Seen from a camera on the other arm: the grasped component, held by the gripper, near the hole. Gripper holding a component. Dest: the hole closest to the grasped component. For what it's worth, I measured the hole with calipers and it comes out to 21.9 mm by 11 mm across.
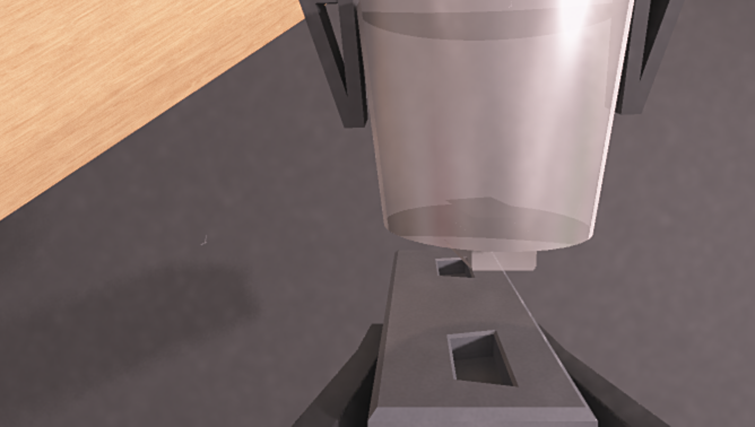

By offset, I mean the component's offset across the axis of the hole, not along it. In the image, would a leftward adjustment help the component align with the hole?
Yes
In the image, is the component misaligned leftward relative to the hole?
No
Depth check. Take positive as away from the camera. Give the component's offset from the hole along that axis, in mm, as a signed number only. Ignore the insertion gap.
-11
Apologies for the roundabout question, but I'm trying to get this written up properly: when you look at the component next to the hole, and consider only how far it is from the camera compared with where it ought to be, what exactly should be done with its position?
Move it farther from the camera
